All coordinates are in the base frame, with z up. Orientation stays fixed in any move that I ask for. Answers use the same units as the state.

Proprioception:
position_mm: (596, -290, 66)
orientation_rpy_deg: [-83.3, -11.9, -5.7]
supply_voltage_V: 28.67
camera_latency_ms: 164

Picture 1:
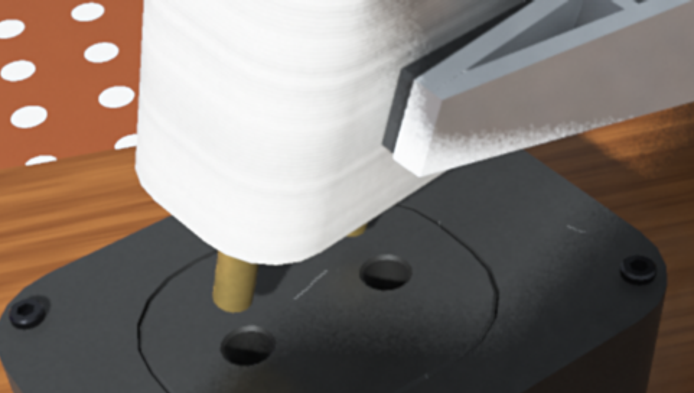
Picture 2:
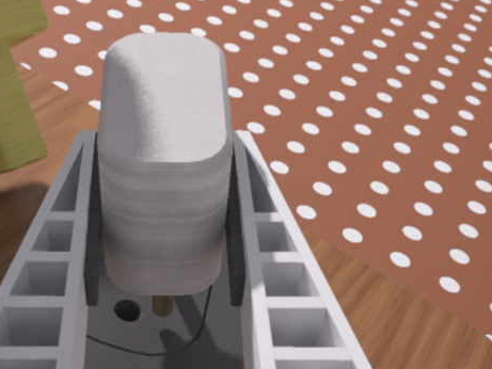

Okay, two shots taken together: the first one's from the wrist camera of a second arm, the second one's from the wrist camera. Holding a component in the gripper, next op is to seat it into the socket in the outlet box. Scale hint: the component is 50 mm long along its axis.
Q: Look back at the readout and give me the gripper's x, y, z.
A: (596, -290, 66)
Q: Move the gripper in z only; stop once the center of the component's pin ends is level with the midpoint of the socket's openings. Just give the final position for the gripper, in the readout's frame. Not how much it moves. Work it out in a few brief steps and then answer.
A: Now at (596, -290, 66)
Move by (0, 0, -4)
x: 596 + 0 = 596
y: -290 + 0 = -290
z: 66 - 4 = 62
Answer: (596, -290, 62)
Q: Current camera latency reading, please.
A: 164 ms
